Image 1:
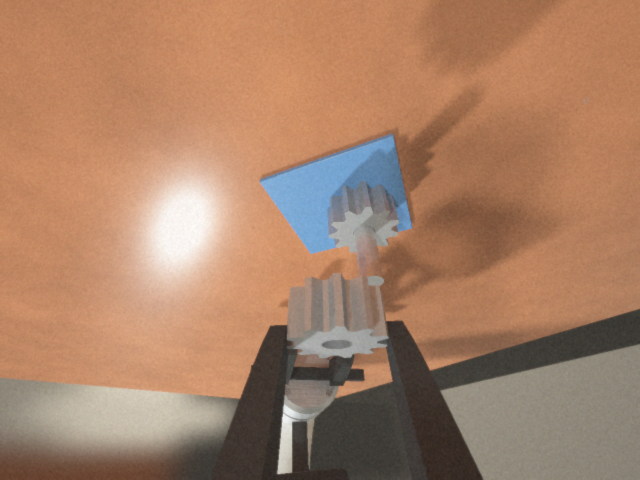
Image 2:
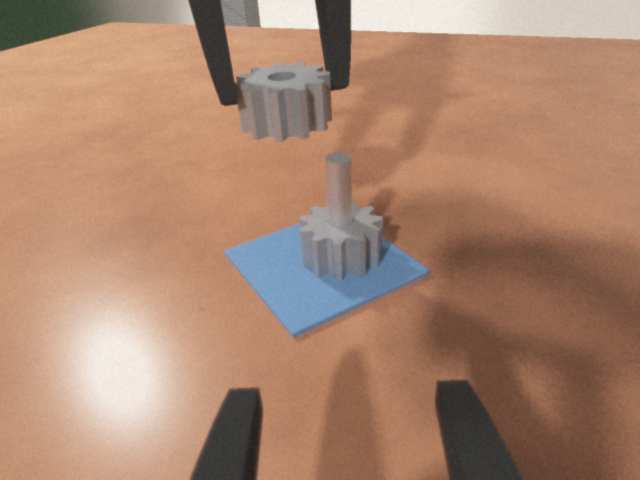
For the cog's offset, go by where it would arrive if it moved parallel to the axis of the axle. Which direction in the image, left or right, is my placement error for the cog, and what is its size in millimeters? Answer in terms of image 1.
Left, 14.3 mm
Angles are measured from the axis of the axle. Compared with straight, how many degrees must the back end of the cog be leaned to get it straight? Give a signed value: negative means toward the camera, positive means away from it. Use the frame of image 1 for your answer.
-2°
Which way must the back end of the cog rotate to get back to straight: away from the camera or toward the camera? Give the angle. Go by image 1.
Toward the camera, 2°
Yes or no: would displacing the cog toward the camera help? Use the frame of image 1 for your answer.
No
